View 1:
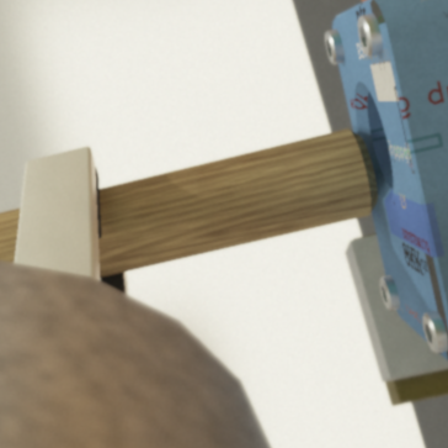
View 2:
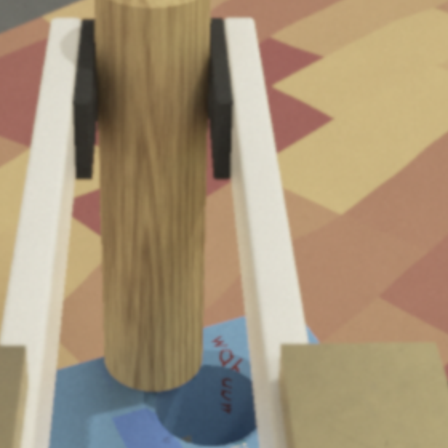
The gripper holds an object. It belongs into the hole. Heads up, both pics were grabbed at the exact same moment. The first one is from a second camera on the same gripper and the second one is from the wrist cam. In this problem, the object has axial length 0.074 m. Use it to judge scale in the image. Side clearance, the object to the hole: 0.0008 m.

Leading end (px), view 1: [366, 169]
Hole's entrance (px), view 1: [373, 142]
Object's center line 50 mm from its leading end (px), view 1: [110, 230]
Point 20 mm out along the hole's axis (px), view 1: [261, 169]
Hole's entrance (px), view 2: [209, 396]
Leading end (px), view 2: [153, 363]
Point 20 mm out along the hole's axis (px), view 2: [212, 302]
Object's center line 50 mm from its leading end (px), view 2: [152, 115]
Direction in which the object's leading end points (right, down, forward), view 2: [0.00, 0.89, 0.46]
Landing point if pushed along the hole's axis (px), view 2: [153, 363]
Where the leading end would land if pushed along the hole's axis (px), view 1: [367, 169]
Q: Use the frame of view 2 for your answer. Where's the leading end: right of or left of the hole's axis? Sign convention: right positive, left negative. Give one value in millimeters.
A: -9.6
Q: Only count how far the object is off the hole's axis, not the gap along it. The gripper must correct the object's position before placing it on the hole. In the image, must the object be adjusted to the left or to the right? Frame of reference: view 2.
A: To the right
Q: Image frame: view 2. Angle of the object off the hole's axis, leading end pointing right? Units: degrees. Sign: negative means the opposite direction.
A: 0
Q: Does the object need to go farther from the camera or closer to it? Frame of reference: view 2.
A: Closer to the camera, by 7.5 mm.
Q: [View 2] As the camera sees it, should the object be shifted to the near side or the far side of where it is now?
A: the near side
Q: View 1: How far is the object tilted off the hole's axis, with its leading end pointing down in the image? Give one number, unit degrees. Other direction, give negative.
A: 0
